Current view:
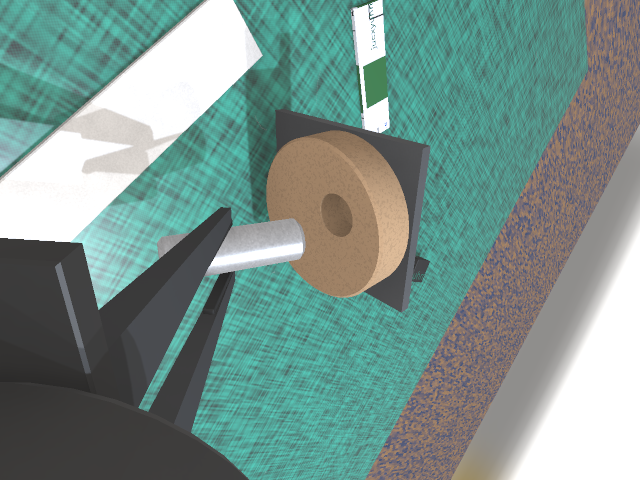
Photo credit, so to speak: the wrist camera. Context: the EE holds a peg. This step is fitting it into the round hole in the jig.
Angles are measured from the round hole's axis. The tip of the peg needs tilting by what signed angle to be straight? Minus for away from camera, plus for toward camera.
-15°

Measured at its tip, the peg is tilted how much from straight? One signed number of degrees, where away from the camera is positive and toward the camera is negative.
-15°

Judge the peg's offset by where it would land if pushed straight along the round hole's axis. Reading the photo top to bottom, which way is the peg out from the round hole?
Toward the bottom

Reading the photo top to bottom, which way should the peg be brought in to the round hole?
Toward the top

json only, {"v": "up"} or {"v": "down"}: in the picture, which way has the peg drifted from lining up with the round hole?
{"v": "down"}

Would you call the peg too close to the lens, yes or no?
Yes

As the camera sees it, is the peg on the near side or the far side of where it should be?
the near side

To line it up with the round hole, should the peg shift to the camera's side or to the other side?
the other side

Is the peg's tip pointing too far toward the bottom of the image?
Yes
